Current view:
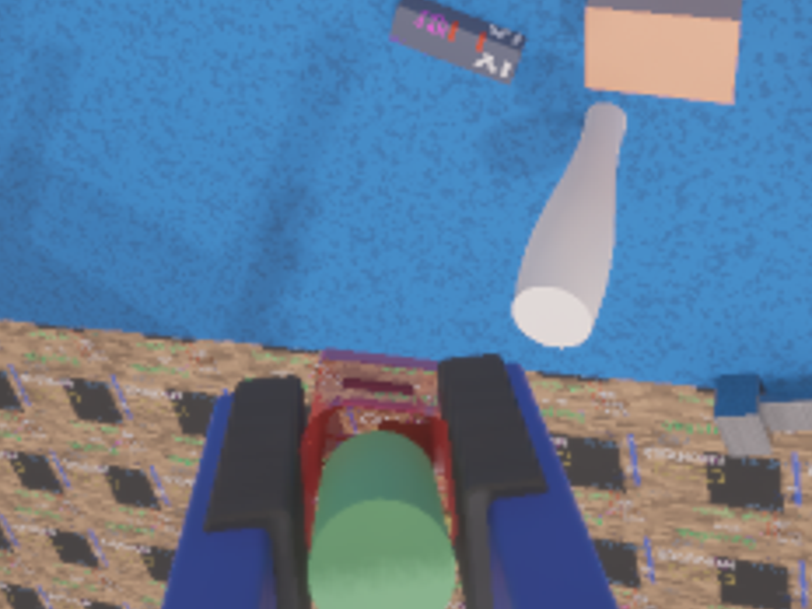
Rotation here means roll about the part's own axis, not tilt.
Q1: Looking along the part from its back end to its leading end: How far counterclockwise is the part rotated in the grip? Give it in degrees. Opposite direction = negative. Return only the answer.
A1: -12

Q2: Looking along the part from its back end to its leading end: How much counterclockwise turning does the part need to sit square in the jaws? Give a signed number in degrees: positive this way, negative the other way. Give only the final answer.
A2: 12

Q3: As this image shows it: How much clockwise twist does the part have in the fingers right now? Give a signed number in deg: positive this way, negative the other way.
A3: 12

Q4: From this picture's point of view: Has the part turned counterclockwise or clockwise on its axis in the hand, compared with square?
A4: Clockwise
